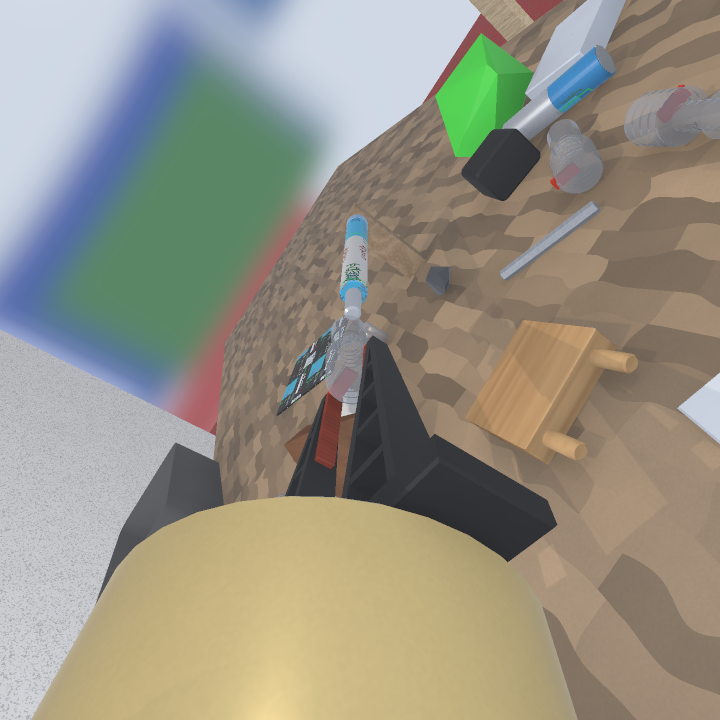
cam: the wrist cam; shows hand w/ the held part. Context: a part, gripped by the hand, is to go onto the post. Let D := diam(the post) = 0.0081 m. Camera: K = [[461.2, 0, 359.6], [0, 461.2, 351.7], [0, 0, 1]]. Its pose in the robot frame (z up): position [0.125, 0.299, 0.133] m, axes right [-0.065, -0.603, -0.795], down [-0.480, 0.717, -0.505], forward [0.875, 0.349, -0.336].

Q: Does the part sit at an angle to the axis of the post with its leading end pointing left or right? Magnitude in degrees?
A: 3.5° left
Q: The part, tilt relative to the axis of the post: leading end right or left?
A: left
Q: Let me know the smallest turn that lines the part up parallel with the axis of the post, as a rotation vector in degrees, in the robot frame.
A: [0, -3, -11]
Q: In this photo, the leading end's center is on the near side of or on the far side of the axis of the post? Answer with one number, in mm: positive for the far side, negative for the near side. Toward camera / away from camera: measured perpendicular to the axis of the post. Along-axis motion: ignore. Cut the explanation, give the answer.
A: 0.6
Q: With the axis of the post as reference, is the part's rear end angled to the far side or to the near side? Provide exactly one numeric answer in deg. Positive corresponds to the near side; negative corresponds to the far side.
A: 10.5
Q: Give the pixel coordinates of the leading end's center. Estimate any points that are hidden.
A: (348, 330)
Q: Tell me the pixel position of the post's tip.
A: (352, 314)
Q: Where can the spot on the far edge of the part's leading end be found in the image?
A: (347, 346)
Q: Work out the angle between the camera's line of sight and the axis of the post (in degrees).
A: 30.0
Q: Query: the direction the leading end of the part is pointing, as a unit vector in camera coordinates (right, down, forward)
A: [-0.06, -0.41, 0.91]
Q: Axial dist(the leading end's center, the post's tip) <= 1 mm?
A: no
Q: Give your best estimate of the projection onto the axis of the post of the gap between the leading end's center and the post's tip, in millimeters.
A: 13.8
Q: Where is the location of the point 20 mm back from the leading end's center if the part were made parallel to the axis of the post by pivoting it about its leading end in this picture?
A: (346, 356)
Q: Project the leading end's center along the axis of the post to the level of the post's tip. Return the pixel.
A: (349, 315)
